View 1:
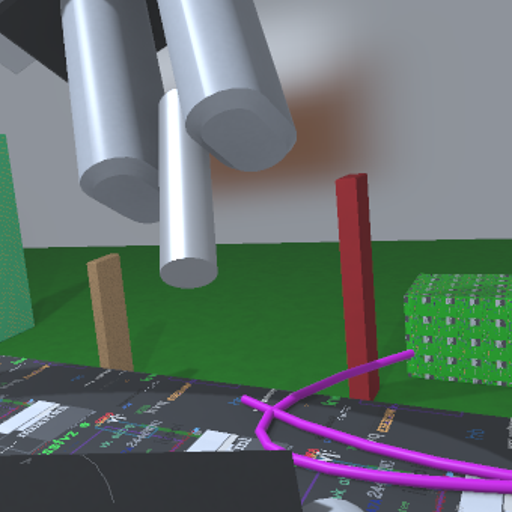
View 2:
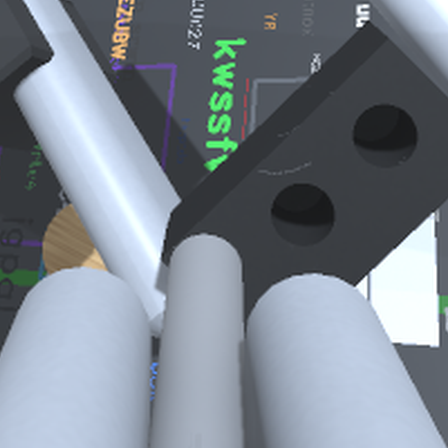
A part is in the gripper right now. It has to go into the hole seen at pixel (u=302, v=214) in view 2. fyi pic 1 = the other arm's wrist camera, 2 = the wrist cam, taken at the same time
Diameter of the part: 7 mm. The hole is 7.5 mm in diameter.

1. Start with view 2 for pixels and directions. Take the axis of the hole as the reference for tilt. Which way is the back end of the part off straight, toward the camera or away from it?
Away from the camera, by 8°.

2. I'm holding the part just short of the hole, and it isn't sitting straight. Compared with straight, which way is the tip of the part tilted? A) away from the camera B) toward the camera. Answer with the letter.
B

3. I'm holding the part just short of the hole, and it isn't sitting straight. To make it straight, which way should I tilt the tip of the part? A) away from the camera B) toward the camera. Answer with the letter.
A

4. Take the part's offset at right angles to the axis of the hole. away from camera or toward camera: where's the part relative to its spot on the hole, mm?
toward camera, 2.6 mm

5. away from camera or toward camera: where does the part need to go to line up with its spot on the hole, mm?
away from camera, 2.6 mm

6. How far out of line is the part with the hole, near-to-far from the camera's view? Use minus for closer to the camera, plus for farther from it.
-2.6 mm

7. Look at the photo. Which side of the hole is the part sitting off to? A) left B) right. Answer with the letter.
A

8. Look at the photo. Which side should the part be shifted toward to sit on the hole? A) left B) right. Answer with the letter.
B
